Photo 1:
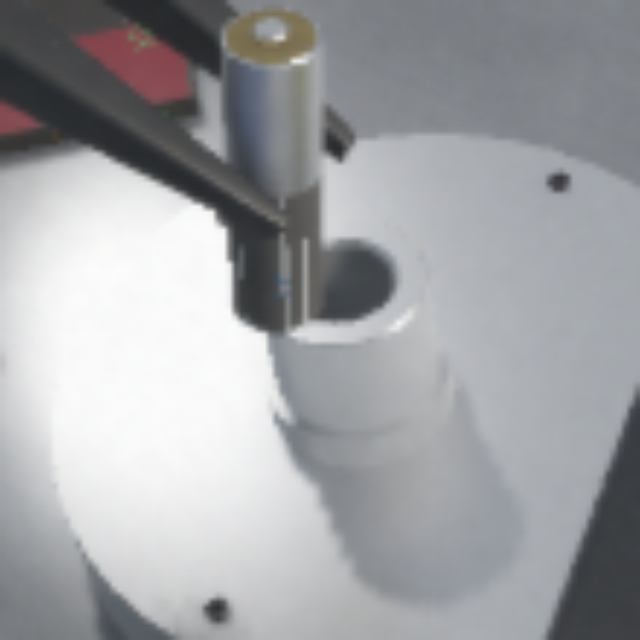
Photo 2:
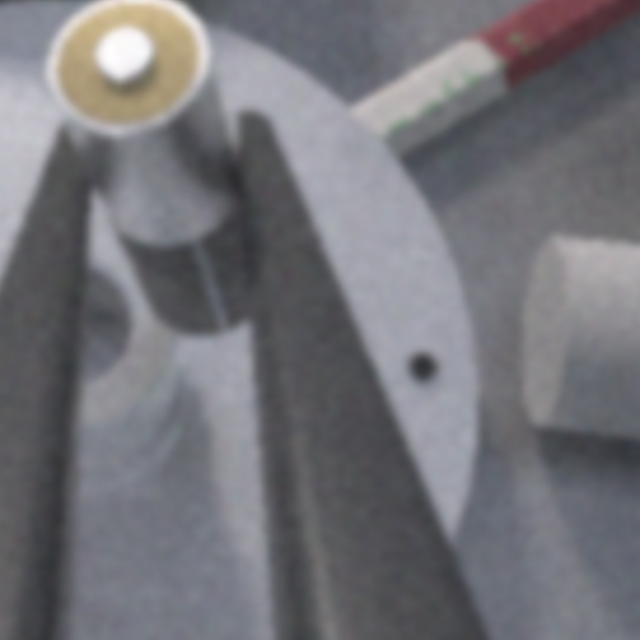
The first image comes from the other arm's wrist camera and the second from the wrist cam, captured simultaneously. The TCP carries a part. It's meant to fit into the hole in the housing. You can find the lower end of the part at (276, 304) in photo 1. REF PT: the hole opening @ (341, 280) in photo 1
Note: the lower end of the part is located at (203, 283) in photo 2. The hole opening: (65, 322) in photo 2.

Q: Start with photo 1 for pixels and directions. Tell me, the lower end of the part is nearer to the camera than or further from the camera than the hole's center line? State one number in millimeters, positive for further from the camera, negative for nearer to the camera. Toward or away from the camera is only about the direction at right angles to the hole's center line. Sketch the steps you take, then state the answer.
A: Photo 1: leading end at (276, 304), hole at (341, 280)
Photo 2: leading end at (203, 283), hole at (65, 322)
Let g be the gap along the axis, d the offset away from photo 1's camera, and s the offset to the right in photo 1
s ≈ -10.7 mm
In photo 1 it looks -1.7 mm out along the axis: 0.69 g + 0.73 d + 0.02 s = -1.7
In photo 2 it looks 17.0 mm across the axis (right is positive): -0.88 d - 0.47 s = 17.0
Solving: g = 12.2 mm, d = -13.6 mm
So: -13.6
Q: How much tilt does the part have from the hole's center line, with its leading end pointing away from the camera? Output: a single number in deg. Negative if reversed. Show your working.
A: If it were straight, the part would be seen about 43° from end-on
It's seen about 48° from end-on
Its top leans 48 - 43 = 5° further from the camera, so its leading end points nearer to the camera
So: -5
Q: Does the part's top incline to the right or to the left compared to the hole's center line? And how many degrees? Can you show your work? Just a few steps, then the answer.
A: Leading end at (276, 304)
50 mm back along its center line: (270, 35)
If it were straight, that would be at (223, 59)
The difference has a component of 51.4 px to the right
At about 7.29 px/mm, that's 51.4 / 7.29 = 7.1 mm
Its top leans asin(7.1 / 50) = 8° that way, so its leading end points to the left
So: right, 8°
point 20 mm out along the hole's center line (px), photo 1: (325, 193)
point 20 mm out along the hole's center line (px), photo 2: (52, 267)
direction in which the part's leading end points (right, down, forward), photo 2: [0.24, 0.48, 0.84]
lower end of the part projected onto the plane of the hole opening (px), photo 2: (201, 315)
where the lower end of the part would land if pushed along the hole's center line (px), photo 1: (288, 355)
